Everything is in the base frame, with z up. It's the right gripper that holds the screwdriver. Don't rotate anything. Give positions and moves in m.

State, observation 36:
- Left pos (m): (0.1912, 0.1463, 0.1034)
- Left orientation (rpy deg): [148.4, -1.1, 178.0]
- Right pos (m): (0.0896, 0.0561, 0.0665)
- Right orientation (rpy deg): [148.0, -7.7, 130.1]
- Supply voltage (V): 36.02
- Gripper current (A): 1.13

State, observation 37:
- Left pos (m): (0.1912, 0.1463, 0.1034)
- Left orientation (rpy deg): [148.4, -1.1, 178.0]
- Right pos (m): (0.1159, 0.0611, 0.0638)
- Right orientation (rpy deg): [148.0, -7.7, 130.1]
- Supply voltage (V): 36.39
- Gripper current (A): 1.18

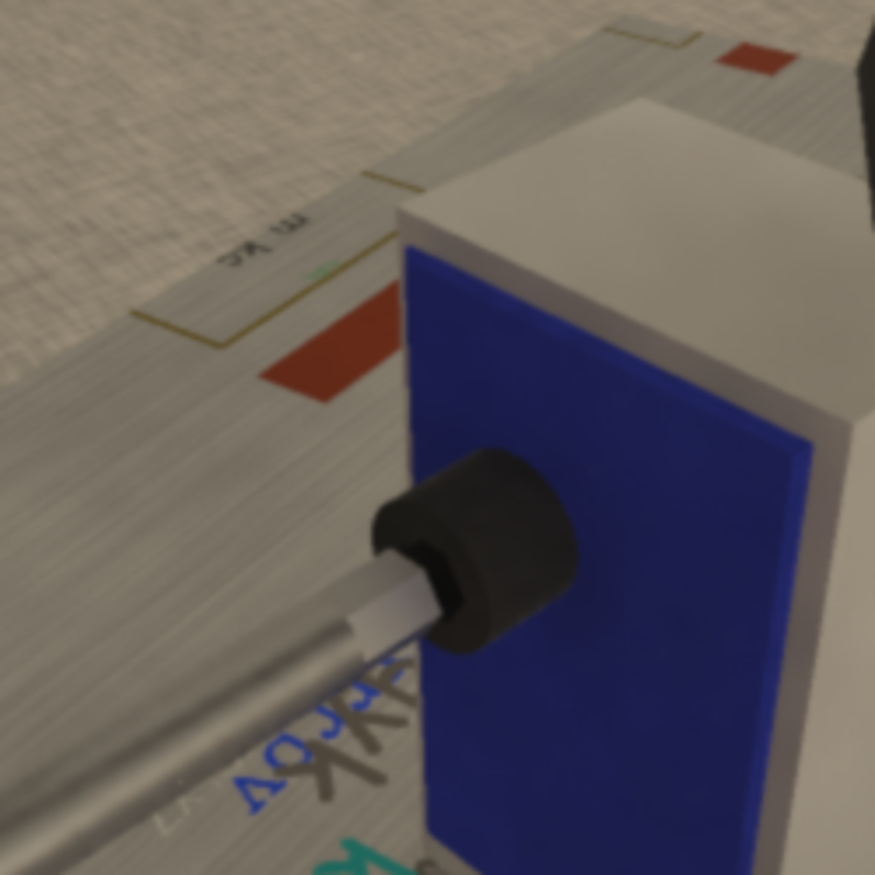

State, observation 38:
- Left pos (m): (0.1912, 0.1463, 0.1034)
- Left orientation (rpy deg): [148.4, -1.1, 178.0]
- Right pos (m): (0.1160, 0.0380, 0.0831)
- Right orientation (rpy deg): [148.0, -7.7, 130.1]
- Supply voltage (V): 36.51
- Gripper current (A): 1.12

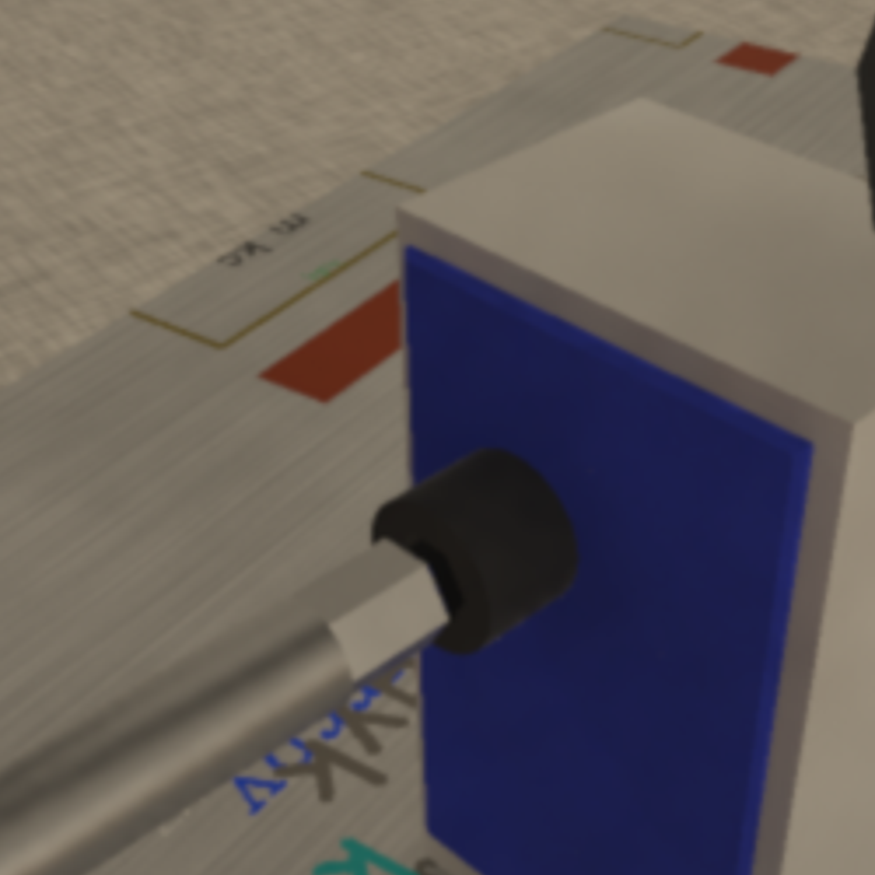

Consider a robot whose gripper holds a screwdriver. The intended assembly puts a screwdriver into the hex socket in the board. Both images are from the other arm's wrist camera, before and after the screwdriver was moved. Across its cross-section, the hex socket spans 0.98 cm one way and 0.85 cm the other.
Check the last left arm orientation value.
[148.4, -1.1, 178.0]

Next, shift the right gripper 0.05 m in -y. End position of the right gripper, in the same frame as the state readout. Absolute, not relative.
(0.1160, -0.0120, 0.0831)
